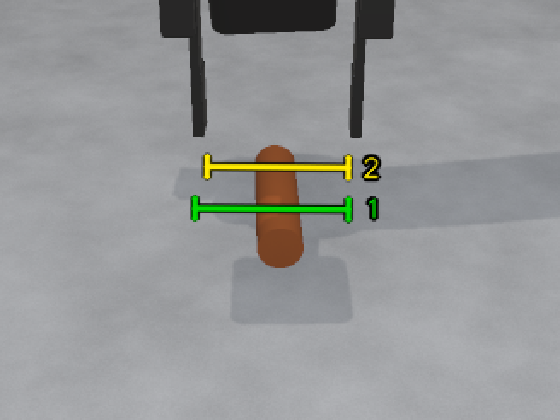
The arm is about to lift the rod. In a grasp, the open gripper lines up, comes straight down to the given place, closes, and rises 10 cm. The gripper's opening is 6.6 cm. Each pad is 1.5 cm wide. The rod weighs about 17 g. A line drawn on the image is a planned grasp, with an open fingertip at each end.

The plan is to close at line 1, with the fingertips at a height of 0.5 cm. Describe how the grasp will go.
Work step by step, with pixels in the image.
Open fingertips: (195, 208) and (348, 209)
Way in: clear.
The fingers overlap it by 1.3 cm from their tips.
Width at the pads: 1.8 cm
Once gripped, the pads press on it head-on.
Weight: about 17 g
Center of mass: (277, 202), 0.2 cm horizontally from the middle of where it's gripped
The pads can hold that.
Answer: It's held firmly, and lifts cleanly.
